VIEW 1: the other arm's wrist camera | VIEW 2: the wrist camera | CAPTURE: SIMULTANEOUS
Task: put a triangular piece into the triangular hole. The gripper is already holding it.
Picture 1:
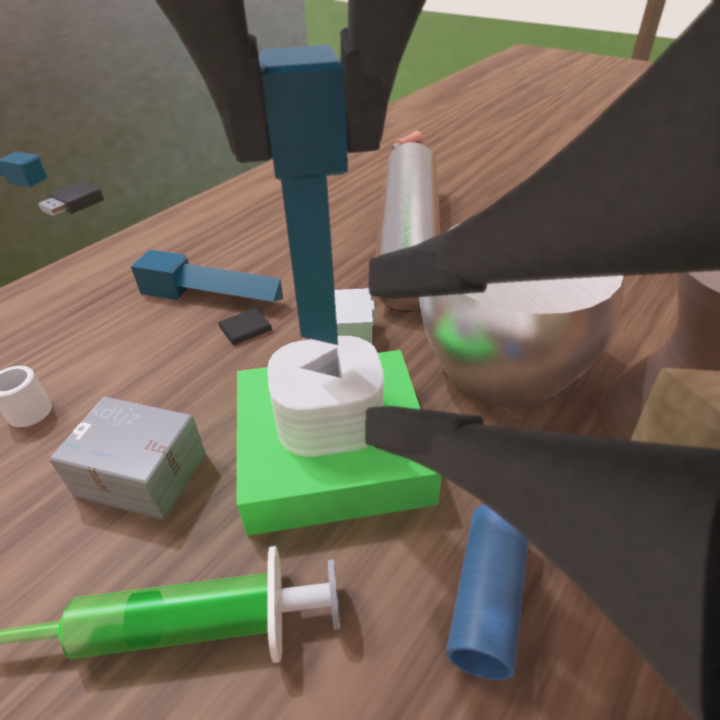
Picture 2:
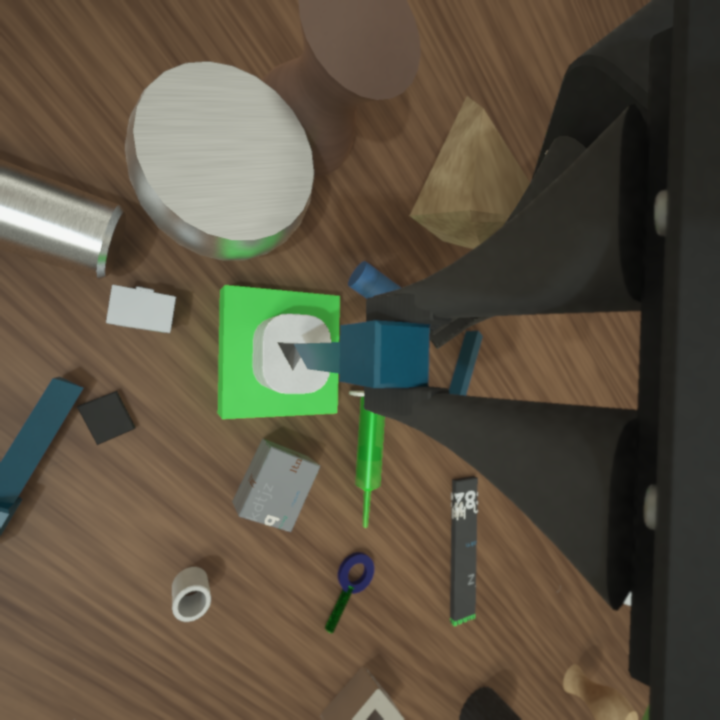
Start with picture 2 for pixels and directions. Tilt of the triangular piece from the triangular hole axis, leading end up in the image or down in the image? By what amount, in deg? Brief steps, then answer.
Leading end at (307, 352)
50 mm back along its center line: (366, 354)
If it were straight, that would be at (366, 354)
The difference has a component of 0.0 px up in the image
At about 3.62 px/mm, that's 0.0 / 3.62 = 0.0 mm
Its rear end leans asin(0.0 / 50) = 0° that way
Answer: 0°
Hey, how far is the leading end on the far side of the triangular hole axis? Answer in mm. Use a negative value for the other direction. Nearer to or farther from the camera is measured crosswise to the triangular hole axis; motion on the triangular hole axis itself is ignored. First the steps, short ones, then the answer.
Picture 2: leading end at (307, 352), triangular hole at (293, 352)
Picture 1: leading end at (324, 334), triangular hole at (326, 364)
Let g be the gap along the axis, d the offset away from picture 2's camera, and s the offset downward in picture 2
s ≈ 0.1 mm
In picture 2 it looks 5.5 mm out along the axis: 0.29 g + 0.96 d = 5.5
In picture 1 it looks 8.3 mm out along the axis: 0.74 g - 0.67 d - 0.04 s = 8.3
Solving: g = 12.9 mm, d = 1.8 mm
Answer: 1.8
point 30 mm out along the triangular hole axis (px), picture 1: (319, 278)
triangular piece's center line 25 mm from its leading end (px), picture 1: (317, 256)
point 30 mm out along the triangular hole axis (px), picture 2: (318, 352)
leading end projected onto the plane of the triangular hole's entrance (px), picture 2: (297, 352)
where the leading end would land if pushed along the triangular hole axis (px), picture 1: (327, 368)
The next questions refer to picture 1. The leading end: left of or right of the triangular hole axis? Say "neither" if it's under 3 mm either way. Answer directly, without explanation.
neither
